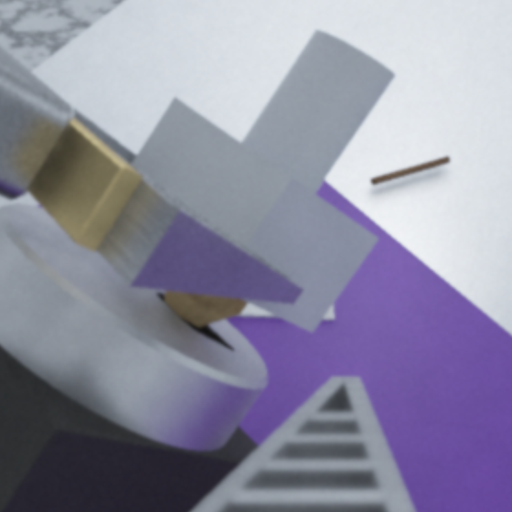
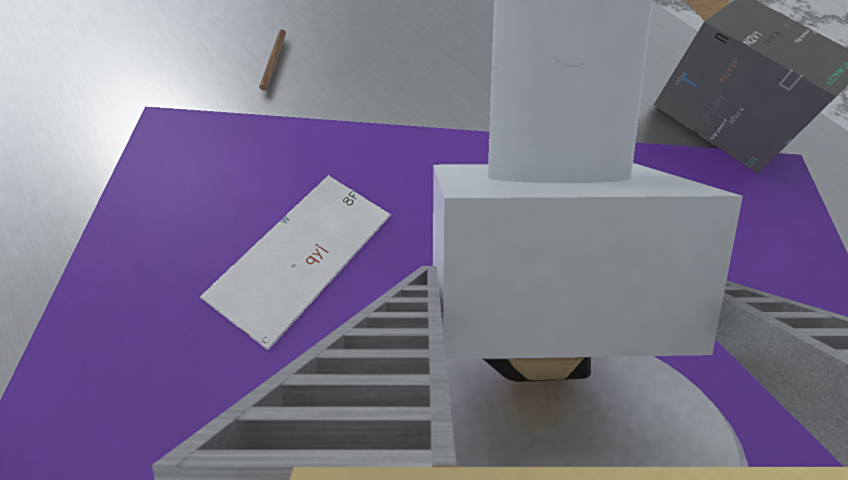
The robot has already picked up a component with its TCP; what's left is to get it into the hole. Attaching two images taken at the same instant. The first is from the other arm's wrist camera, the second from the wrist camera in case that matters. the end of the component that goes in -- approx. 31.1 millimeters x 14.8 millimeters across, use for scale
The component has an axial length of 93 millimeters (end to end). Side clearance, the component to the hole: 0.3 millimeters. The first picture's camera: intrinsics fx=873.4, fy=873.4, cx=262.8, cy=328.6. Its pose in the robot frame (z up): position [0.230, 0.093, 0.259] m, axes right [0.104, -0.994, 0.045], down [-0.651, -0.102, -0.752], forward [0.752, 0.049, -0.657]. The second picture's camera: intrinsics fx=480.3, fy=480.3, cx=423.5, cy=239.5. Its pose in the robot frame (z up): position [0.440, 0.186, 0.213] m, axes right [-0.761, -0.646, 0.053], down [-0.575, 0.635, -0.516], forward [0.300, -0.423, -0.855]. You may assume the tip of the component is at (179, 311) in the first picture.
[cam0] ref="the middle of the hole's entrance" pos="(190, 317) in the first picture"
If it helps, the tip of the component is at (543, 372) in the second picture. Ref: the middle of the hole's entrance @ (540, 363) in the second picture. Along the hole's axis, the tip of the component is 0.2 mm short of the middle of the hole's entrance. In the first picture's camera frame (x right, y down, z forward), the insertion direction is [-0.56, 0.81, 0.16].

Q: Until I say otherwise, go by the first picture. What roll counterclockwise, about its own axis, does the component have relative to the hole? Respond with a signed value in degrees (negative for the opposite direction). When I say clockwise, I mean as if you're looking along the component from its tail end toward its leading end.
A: -3.0

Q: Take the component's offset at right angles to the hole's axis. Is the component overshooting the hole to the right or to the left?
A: left

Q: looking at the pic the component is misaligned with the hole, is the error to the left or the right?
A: to the left

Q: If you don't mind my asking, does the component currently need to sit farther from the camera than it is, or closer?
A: farther

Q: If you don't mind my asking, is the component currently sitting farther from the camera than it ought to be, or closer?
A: closer
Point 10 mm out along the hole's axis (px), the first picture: (208, 291)
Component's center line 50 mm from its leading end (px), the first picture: (271, 175)
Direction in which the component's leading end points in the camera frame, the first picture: [-0.56, 0.81, 0.16]
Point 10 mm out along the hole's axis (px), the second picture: (543, 331)
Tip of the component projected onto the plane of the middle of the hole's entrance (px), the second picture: (543, 372)
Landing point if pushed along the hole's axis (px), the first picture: (179, 312)
